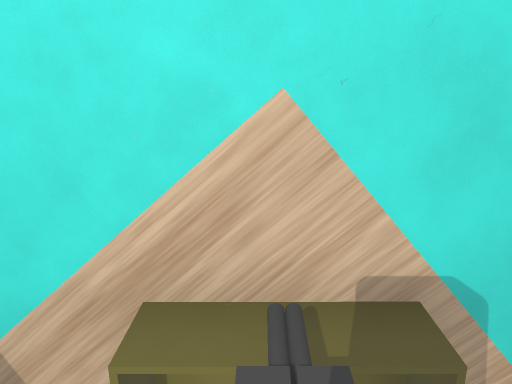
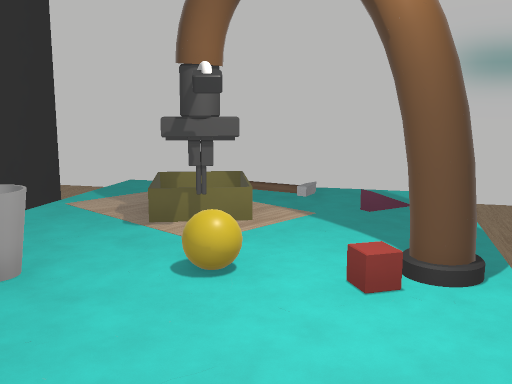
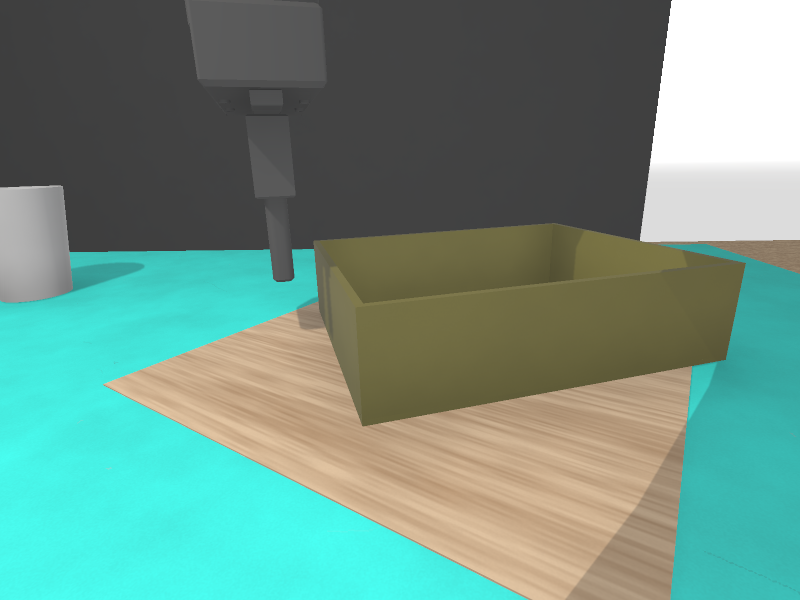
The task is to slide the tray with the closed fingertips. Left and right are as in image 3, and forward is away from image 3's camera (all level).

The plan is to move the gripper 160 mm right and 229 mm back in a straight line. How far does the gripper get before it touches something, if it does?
About 61 mm
